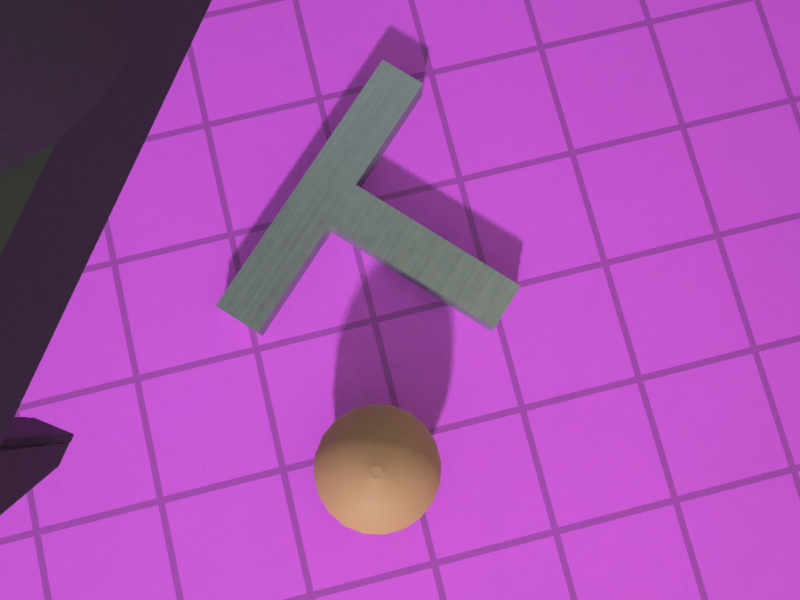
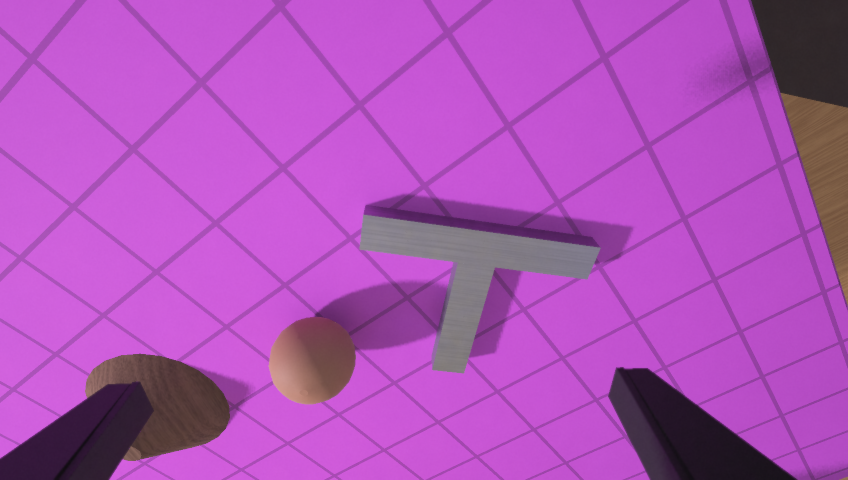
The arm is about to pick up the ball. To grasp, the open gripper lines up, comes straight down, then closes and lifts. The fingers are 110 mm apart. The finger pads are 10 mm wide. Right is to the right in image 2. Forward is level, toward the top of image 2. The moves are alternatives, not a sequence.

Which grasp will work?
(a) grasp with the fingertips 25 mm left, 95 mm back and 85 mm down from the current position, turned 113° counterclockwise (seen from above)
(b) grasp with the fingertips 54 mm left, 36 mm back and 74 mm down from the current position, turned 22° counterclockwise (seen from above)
(a)
